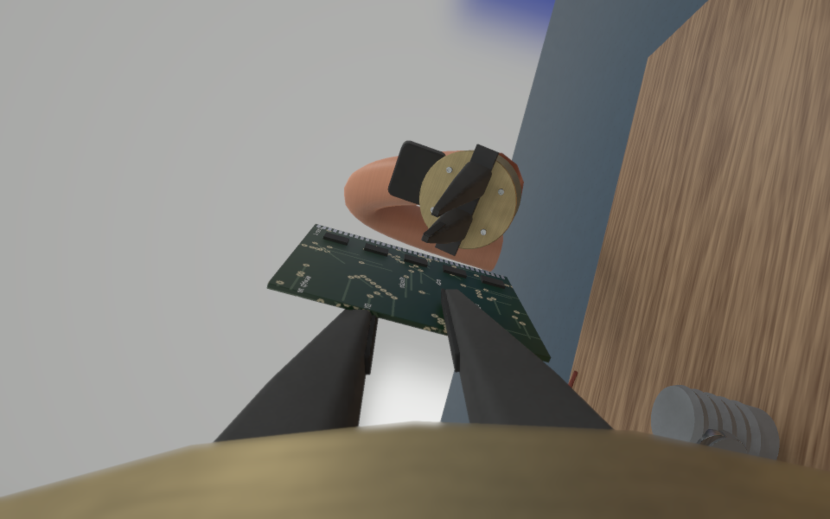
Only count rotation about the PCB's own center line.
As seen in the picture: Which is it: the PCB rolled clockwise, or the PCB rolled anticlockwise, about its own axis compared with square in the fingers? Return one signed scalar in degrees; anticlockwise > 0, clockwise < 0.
-18
